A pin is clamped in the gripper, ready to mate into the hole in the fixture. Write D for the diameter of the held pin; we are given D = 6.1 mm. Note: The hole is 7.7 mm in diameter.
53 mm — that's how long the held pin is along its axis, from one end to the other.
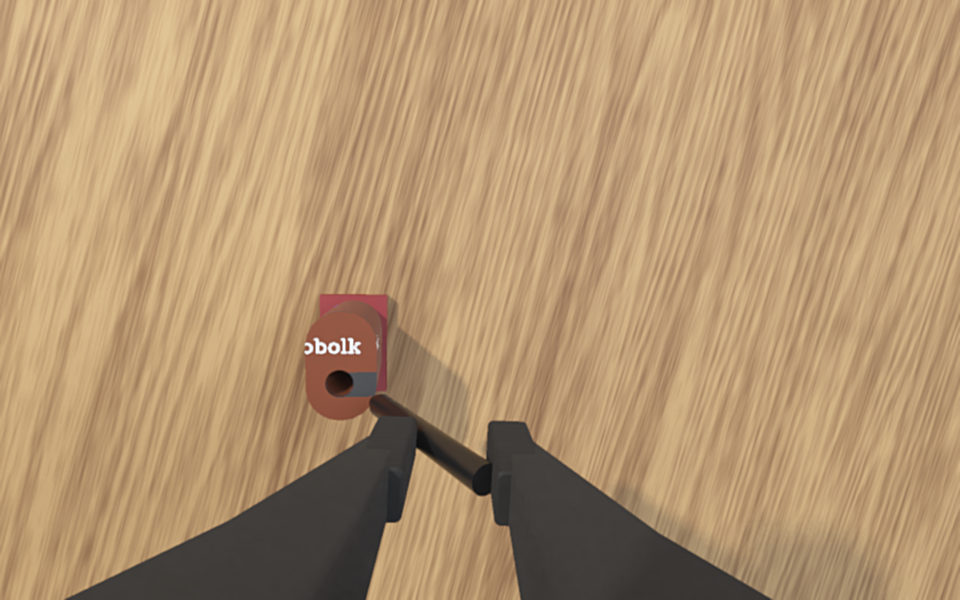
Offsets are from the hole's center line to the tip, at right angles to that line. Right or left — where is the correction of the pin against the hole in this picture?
Left
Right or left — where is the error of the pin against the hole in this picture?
Right
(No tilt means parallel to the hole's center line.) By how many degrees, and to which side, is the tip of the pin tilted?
24° to the left
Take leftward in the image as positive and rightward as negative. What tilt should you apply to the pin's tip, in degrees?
-24°
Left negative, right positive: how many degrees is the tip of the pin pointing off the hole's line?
-24°
